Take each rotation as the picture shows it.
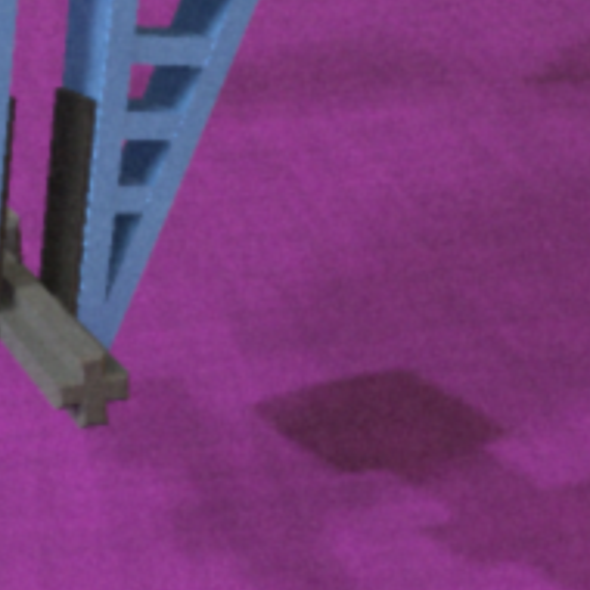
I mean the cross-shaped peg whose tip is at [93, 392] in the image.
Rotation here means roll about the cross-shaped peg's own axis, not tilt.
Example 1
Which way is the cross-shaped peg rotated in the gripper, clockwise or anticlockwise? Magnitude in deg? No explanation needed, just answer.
9° anticlockwise
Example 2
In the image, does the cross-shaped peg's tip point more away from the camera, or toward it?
toward
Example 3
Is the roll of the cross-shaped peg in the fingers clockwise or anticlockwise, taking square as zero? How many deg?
9° anticlockwise
